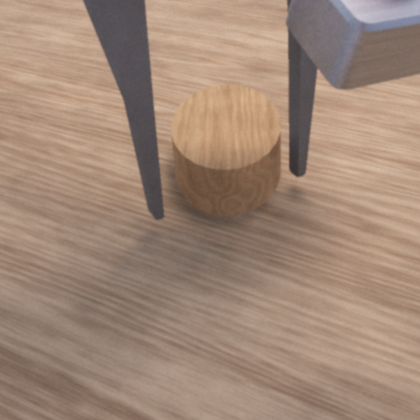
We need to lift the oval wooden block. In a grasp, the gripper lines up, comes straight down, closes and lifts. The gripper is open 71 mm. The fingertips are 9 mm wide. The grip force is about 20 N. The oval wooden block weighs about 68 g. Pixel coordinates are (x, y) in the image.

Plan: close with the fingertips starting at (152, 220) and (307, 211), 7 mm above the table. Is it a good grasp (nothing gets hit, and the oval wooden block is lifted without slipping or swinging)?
No
